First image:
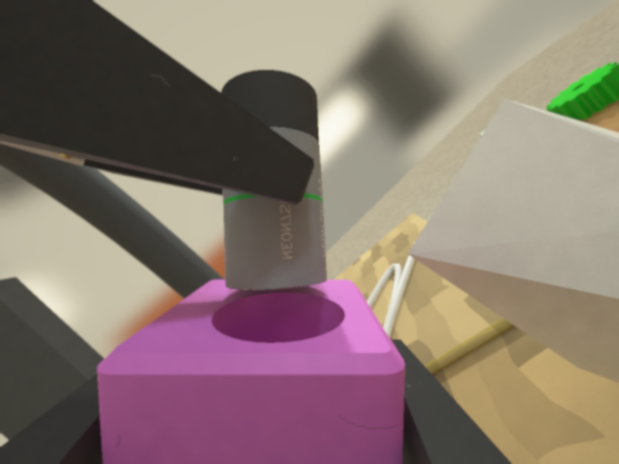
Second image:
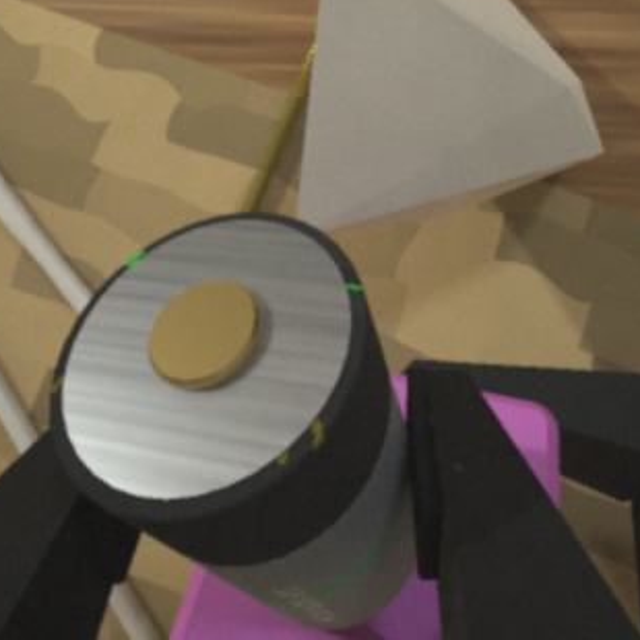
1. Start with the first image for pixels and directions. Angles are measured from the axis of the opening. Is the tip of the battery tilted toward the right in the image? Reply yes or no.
yes
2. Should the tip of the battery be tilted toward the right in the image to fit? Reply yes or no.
no
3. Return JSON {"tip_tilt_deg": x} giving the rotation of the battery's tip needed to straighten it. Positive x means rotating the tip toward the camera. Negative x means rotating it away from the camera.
{"tip_tilt_deg": -9}
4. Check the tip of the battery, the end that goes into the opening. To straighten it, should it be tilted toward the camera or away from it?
Away from it
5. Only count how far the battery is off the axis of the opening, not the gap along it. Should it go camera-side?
Yes.
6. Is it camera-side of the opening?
No.
